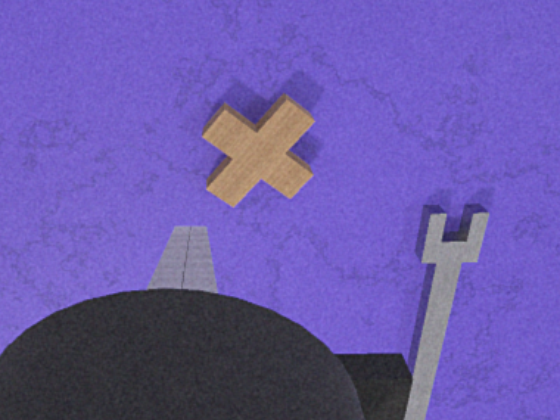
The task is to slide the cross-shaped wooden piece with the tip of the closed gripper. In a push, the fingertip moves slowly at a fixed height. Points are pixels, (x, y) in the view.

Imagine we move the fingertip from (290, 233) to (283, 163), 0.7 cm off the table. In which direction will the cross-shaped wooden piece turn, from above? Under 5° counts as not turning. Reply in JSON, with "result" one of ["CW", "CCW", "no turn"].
{"result": "CCW"}

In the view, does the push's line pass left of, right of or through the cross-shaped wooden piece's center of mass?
Right of it

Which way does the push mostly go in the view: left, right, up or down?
up
